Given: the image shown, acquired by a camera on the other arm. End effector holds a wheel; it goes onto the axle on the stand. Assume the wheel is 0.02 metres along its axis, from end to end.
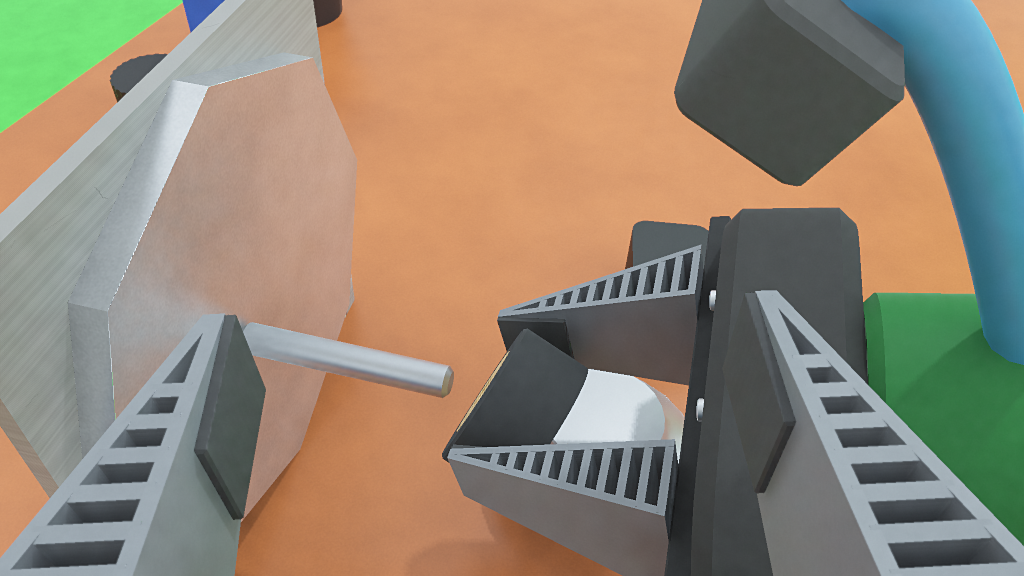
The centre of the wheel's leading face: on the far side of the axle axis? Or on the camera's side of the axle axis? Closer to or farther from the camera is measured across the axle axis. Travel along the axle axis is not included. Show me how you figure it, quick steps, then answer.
Leading end at [482, 391], axle at [450, 382]
Gap along the axis ≈ 8.7 mm
Pushed straight on, it lands at [452, 384]
Its miss has a component of 1.6 px away from the camera
Scale that way ≈ 0.7 px/mm
Offset = 1.6 / 0.7 = 2.3 mm
So: far side
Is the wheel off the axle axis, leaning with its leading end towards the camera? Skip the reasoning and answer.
yes
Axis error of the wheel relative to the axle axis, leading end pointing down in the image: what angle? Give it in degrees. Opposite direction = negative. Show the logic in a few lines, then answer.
Leading end at [482, 391]
20 mm back along its center line: [544, 431]
If it were straight, that would be at [555, 407]
The difference has a component of 26.4 px down in the image
At about 3.75 px/mm, that's 26.4 / 3.75 = 7.0 mm
Its tail end leans asin(7.0 / 20) = 20° that way, so its leading end points up in the image
So: -20
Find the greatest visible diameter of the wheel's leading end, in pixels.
154
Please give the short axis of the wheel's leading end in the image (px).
5
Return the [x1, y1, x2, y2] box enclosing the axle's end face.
[447, 371, 454, 394]
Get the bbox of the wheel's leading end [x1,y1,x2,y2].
[440, 327, 524, 456]
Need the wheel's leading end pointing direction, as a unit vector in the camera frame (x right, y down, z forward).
[-0.84, -0.55, -0.01]
